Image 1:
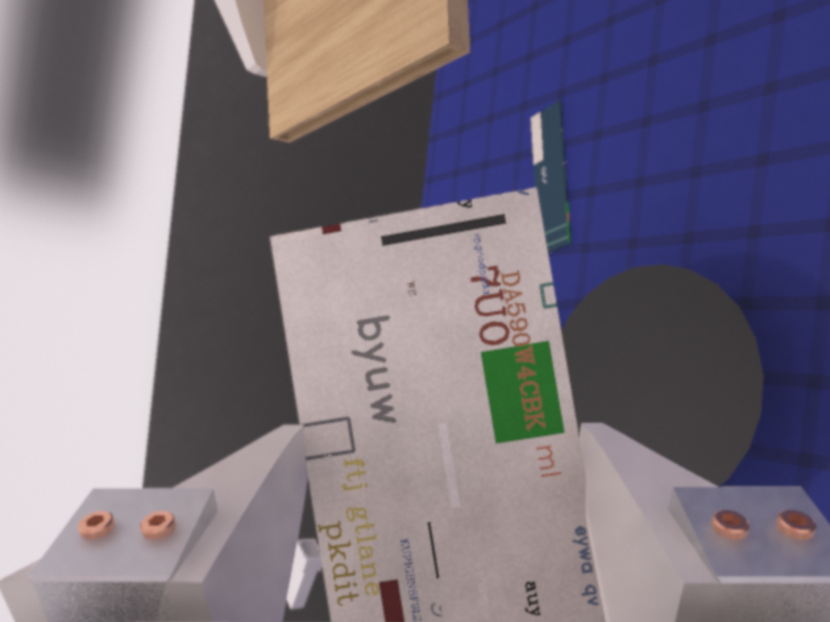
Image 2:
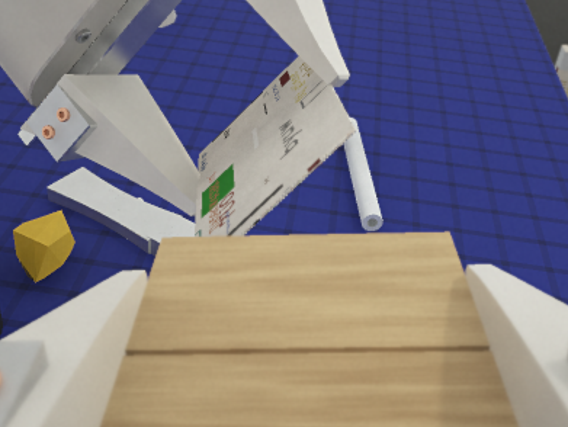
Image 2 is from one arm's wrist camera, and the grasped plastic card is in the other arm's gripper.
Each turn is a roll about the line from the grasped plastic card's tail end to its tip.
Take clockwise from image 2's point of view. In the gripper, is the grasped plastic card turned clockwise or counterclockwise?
clockwise
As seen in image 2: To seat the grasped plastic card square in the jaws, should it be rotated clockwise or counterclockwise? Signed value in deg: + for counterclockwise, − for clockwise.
3
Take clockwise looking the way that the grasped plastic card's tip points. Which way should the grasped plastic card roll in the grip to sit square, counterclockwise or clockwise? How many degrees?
3 deg clockwise
